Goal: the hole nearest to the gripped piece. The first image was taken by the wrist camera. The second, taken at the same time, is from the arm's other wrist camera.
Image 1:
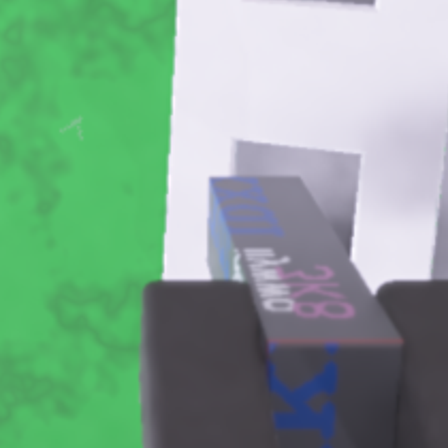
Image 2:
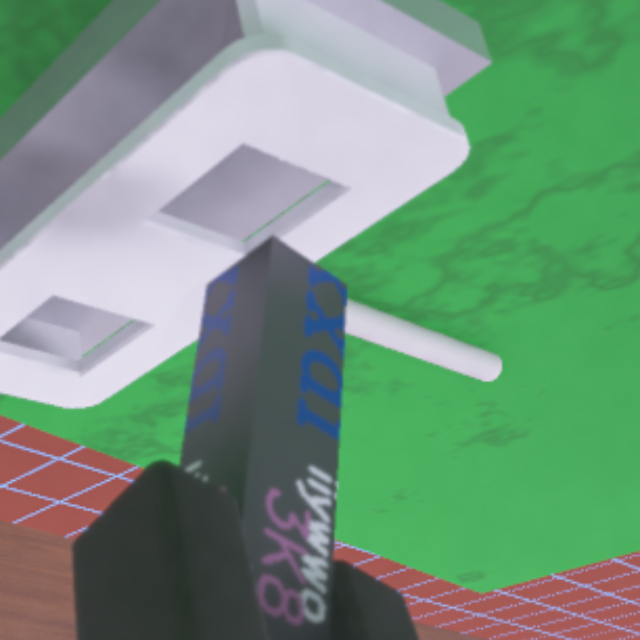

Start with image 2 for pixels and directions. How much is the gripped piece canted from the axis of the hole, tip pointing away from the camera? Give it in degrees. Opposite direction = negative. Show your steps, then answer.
If it were straight, the gripped piece would be seen about 60° from end-on
It's seen about 46° from end-on
Its rear end leans 60 - 46 = 14° toward the camera, so its tip points away from the camera
Answer: +14
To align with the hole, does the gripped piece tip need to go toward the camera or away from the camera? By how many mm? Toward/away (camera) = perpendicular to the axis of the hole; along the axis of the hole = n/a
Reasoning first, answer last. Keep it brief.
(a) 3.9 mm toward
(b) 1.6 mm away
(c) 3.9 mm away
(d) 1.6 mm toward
Image 2: tip at (276, 282), hole at (245, 206)
Image 1: tip at (252, 218), hole at (292, 207)
Let g be the gap along the axis, d the offset away from image 2's camera, and s the offset to the right in image 2
s ≈ 2.1 mm
In image 2 it looks 11.7 mm out along the axis: 0.83 g + 0.55 d = 11.7
In image 1 it looks -4.3 mm across the axis (right is positive): -0.97 d - 0.24 s = -4.3
Solving: g = 11.5 mm, d = 3.9 mm
Answer: a
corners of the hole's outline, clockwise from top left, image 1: (235, 140), (360, 155), (349, 275), (227, 257)
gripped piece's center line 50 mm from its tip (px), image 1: (309, 350)
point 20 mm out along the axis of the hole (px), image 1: (269, 244)
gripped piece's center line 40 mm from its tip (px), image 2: (252, 514)
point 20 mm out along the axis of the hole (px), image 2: (268, 324)
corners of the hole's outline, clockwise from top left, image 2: (146, 223), (243, 146), (345, 189), (246, 258)
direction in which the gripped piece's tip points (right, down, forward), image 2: [0.20, -0.78, 0.60]
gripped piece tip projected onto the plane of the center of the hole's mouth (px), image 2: (262, 217)
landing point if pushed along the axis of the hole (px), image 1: (266, 199)
